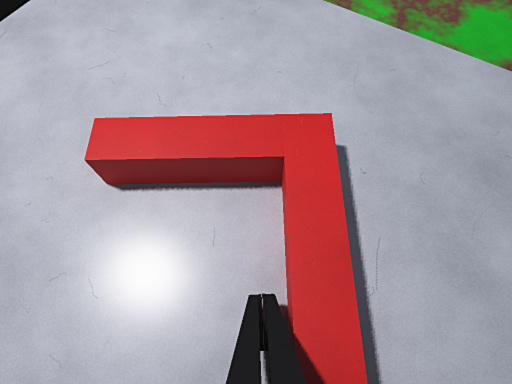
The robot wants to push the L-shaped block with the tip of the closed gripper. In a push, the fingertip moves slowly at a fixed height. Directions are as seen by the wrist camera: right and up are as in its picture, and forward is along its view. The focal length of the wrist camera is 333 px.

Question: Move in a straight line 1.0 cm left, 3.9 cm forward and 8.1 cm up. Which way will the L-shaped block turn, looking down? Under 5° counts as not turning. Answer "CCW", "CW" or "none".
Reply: none

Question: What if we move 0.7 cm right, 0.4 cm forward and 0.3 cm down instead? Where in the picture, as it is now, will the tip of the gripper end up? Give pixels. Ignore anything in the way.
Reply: (275, 302)

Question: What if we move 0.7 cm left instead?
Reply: (246, 297)
